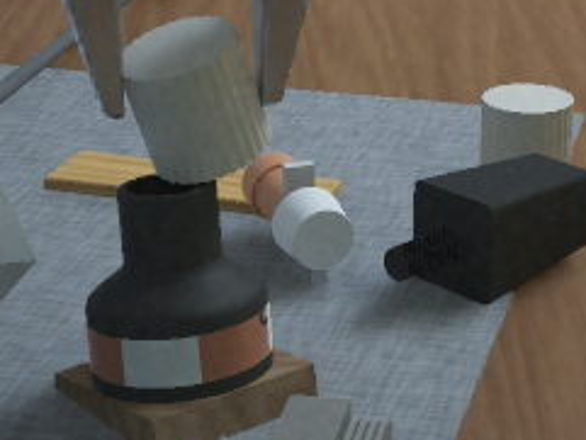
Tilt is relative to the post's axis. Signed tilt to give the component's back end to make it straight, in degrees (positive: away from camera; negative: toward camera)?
+15.3°

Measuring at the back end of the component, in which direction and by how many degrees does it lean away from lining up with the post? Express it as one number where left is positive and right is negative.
+13.0°

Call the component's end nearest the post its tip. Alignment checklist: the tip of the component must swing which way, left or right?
left

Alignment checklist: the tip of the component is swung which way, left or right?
right

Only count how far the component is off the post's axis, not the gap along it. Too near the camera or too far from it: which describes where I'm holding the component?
Too far from it.

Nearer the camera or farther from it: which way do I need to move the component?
Nearer the camera.

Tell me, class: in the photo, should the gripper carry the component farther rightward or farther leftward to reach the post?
It should carry it farther leftward.
